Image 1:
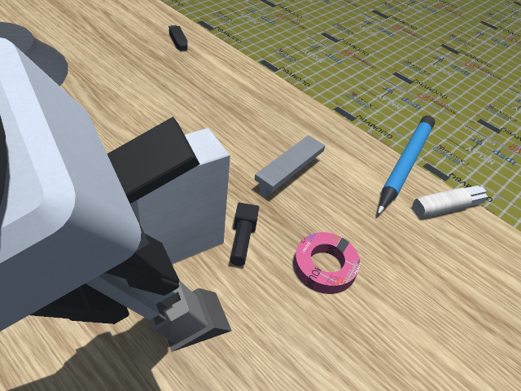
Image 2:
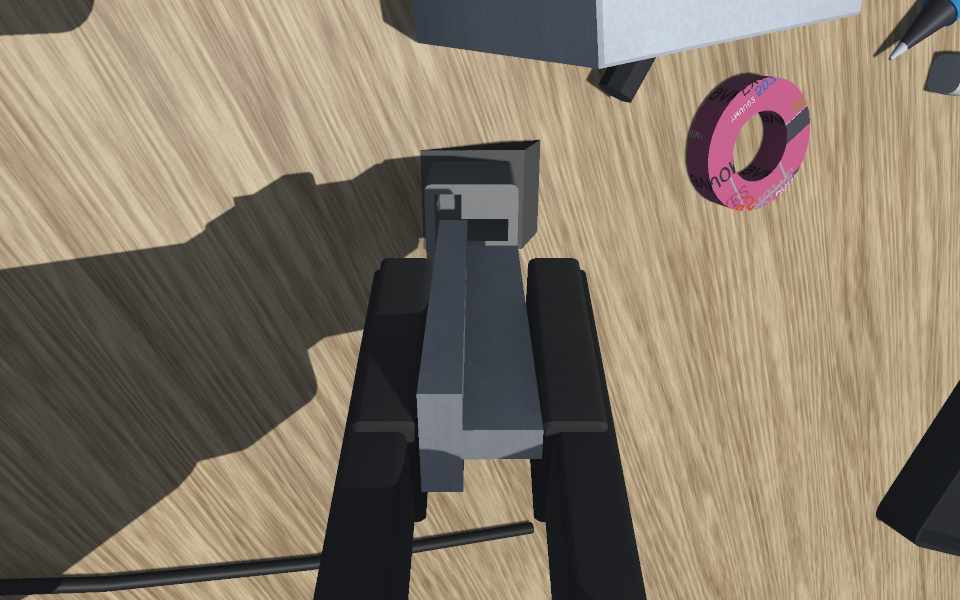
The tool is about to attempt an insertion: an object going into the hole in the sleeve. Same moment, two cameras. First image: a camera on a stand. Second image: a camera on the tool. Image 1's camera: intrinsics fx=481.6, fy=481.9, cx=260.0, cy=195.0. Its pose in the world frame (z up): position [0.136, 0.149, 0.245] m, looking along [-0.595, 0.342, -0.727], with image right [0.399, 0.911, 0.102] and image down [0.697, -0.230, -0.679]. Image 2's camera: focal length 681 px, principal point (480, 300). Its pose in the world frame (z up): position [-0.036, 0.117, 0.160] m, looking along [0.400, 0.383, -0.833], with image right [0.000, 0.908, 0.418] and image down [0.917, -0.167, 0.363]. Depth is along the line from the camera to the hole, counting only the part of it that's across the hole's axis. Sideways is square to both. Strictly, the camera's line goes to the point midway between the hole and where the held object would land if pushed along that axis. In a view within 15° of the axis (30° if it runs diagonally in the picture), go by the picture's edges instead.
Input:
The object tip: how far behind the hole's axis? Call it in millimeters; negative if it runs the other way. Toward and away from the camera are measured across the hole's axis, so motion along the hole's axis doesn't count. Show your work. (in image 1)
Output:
Image 1: tip at (159, 297), hole at (165, 303)
Image 2: tip at (479, 256), hole at (471, 230)
Let g be the gap along the axis, d the offset away from image 1's camera, and s the offset downward in image 1
s ≈ -0.5 mm
In image 1 it looks 4.3 mm out along the axis: 0.56 g + 0.83 d = 4.3
In image 2 it looks 5.3 mm out along the axis: 0.3 g - 0.83 d + 0.47 s = 5.3
Solving: g = 11.4 mm, d = -2.5 mm
Answer: -2.5
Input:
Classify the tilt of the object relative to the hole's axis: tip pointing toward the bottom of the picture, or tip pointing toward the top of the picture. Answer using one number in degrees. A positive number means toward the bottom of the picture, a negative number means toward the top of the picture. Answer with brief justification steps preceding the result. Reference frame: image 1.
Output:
Tip at (159, 297)
10 mm back along its center line: (149, 291)
If it were straight, that would be at (149, 289)
The difference has a component of 0.6 px toward the bottom of the picture
At about 2.26 px/mm, that's 0.6 / 2.26 = 0.3 mm
Its tail end leans asin(0.3 / 10) = 2° that way, so its tip points toward the top of the picture
Answer: -2
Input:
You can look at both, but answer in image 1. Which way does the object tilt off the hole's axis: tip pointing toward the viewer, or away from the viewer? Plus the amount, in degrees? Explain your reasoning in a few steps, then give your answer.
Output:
Tip at (159, 297)
10 mm back along its center line: (149, 291)
If it were straight, that would be at (149, 289)
The difference has a component of 1.1 px toward the viewer
At about 1.74 px/mm, that's 1.1 / 1.74 = 0.6 mm
Its tail end leans asin(0.6 / 10) = 3° that way, so its tip points away from the viewer
Answer: 3 degrees away
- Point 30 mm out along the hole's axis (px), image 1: (135, 280)
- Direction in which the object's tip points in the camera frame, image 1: [0.26, 0.48, 0.84]
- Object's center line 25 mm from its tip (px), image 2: (479, 313)
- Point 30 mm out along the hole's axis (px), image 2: (470, 280)
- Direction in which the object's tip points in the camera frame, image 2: [-0.01, -0.46, 0.89]
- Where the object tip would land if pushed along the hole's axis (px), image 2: (479, 238)
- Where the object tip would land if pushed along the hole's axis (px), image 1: (169, 305)
